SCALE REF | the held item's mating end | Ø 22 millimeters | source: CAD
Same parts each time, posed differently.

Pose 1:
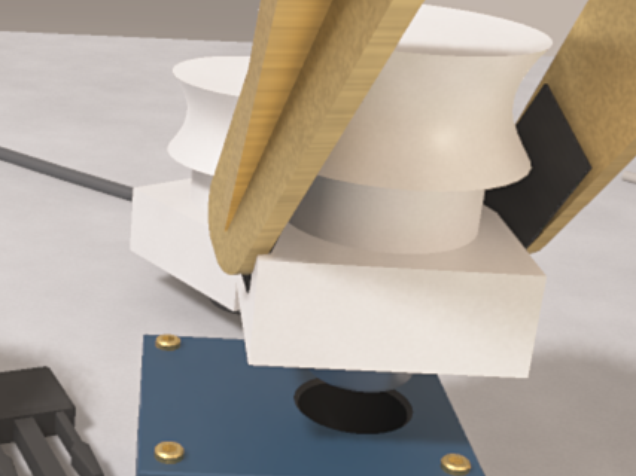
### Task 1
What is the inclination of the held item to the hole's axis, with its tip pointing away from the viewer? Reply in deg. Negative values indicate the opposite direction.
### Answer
0.0

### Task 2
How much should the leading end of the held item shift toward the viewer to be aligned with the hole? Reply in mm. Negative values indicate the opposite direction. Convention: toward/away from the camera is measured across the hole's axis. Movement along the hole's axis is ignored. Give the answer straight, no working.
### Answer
0

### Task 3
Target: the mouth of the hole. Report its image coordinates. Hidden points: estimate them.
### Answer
[353, 403]

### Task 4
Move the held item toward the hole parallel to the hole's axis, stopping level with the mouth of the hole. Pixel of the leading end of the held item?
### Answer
[353, 403]

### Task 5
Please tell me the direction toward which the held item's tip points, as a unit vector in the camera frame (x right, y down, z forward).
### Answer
[-0.08, 0.94, 0.34]

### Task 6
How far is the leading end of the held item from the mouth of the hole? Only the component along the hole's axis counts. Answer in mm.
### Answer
8 mm

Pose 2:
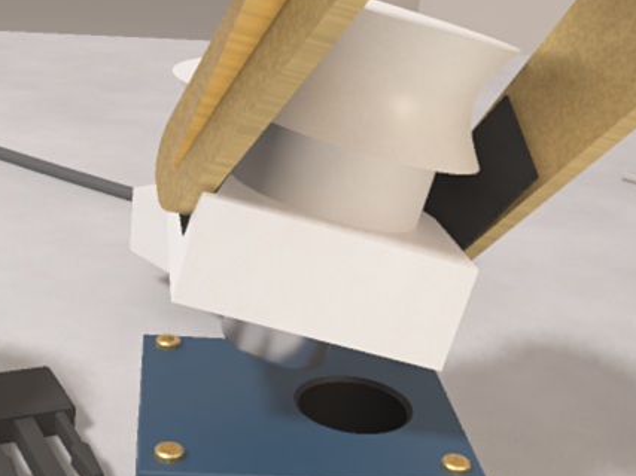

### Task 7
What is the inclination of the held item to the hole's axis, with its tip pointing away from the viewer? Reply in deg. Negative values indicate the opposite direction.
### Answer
-6.4

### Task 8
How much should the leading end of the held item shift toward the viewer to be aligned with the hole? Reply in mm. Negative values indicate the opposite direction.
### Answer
-3

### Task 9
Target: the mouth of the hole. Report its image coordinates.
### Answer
[353, 403]

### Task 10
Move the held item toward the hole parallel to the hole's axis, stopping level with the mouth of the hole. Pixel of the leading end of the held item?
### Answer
[266, 398]

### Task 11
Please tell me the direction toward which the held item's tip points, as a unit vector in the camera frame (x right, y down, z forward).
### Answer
[-0.28, 0.93, 0.25]

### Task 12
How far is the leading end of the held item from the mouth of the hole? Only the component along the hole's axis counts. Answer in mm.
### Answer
12 mm

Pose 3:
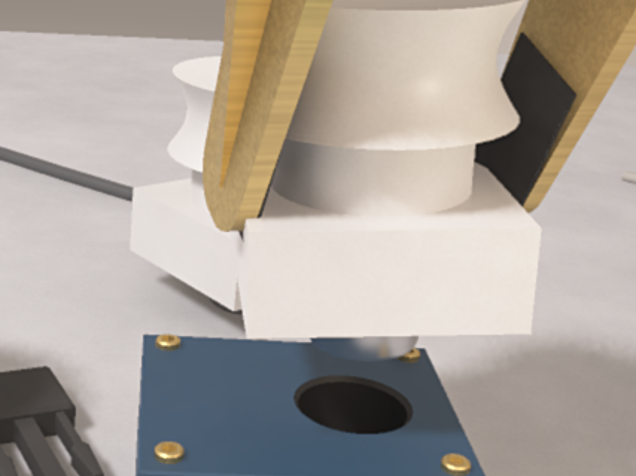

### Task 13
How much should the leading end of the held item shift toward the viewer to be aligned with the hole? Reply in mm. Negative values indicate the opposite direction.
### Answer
0

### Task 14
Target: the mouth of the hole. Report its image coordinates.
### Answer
[353, 403]

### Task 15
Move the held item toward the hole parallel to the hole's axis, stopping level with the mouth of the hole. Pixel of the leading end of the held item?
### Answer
[353, 403]

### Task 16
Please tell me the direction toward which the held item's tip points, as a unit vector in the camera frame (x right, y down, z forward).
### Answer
[-0.01, 0.94, 0.33]

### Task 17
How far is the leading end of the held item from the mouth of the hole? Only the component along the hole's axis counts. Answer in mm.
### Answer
15 mm

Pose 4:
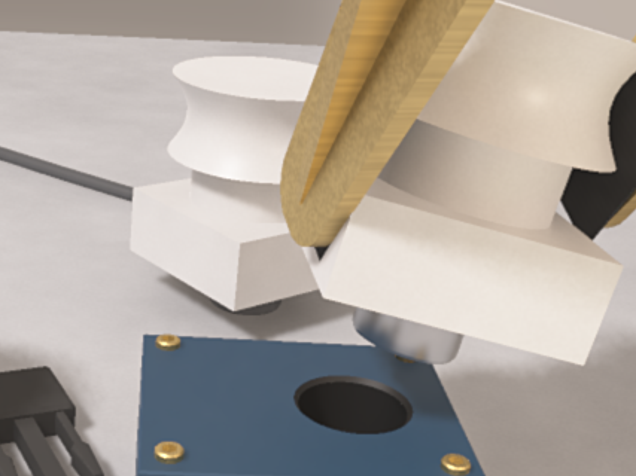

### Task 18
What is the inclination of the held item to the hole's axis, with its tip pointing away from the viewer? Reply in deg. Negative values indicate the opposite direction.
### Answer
-6.9

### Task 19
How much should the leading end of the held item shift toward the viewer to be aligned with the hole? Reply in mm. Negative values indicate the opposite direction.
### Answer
5

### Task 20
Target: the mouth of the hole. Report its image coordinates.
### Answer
[353, 403]

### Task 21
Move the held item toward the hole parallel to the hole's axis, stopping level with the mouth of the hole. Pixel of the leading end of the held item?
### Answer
[394, 398]

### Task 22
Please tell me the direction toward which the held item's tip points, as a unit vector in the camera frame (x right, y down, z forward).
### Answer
[-0.28, 0.93, 0.25]

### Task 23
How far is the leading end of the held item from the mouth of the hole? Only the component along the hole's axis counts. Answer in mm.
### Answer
13 mm

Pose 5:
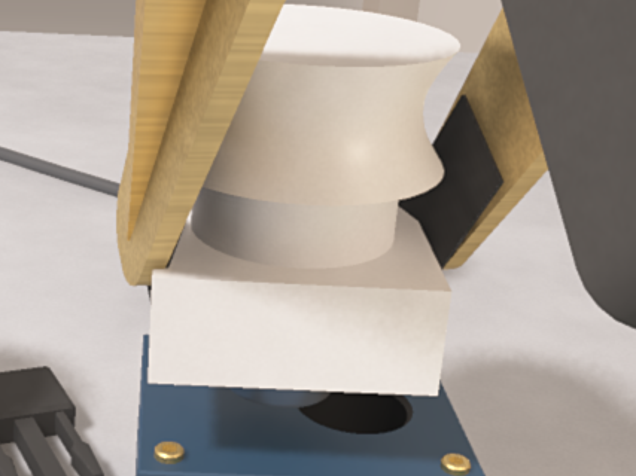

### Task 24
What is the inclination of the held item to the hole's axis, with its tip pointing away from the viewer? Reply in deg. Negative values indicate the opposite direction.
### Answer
0.8

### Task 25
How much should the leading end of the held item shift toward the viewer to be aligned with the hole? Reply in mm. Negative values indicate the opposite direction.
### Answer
-8

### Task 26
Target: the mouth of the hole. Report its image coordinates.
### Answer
[353, 403]

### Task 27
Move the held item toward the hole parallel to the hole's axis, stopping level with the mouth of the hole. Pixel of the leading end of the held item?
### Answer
[275, 411]

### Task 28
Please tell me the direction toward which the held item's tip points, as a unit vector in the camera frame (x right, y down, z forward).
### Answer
[-0.06, 0.93, 0.35]

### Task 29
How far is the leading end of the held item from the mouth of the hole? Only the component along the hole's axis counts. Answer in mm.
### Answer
7 mm

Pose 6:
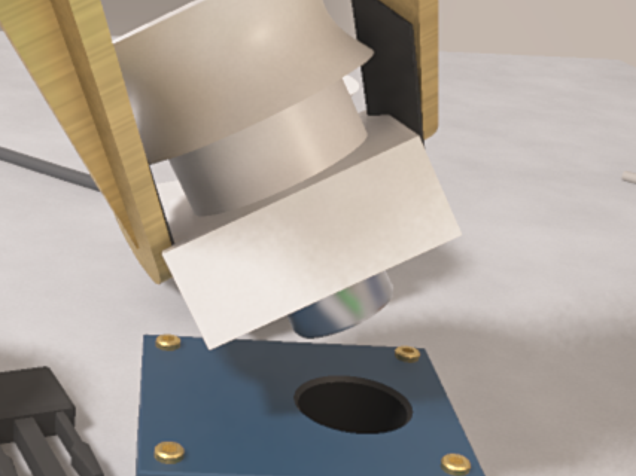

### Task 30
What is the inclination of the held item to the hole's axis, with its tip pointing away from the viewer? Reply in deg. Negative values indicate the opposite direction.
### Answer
-2.9

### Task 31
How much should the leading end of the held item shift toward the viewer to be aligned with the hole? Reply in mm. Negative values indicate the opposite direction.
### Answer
6

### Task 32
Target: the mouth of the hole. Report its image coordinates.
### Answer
[353, 403]

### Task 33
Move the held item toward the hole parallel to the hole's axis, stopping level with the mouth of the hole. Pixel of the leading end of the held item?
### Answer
[335, 386]

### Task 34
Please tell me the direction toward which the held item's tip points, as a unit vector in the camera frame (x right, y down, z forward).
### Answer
[0.42, 0.89, 0.19]

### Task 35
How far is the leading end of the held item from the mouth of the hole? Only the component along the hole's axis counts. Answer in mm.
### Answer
17 mm

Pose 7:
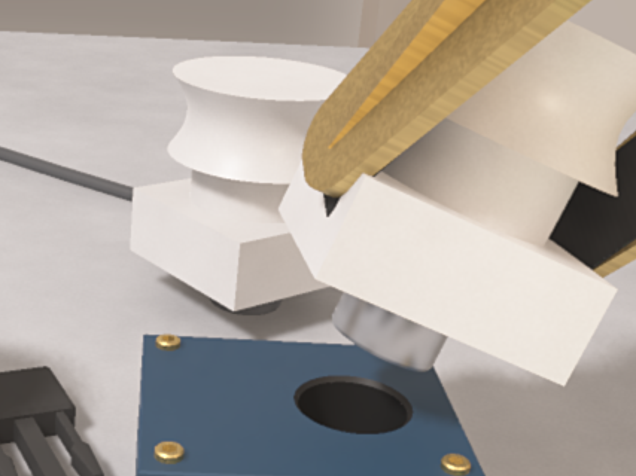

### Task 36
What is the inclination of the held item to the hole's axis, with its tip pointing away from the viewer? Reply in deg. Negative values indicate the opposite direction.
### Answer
-11.3

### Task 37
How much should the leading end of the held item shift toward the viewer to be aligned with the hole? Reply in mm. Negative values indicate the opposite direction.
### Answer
-1

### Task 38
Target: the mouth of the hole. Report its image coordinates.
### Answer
[353, 403]

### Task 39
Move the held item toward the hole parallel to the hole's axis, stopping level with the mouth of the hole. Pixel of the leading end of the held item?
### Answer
[371, 407]

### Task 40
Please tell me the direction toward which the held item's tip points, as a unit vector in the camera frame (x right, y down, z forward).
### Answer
[-0.42, 0.89, 0.19]

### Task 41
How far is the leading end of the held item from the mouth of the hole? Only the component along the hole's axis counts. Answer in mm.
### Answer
14 mm

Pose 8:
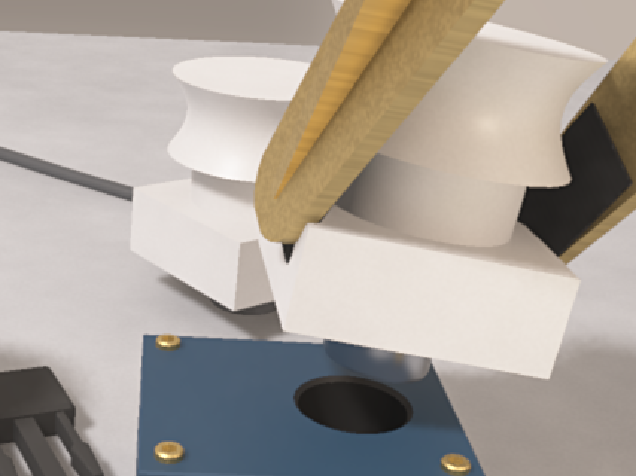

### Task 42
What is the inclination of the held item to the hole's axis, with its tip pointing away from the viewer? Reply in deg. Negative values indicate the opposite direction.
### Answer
-5.0

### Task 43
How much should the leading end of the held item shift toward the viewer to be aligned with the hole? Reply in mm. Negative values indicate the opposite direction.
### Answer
4

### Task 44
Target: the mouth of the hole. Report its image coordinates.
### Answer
[353, 403]

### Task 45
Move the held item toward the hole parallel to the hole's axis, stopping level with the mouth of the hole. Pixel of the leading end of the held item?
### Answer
[369, 396]

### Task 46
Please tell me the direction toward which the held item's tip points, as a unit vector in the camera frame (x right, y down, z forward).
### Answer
[-0.21, 0.94, 0.27]

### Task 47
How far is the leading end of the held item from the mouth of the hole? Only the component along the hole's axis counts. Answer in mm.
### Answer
8 mm
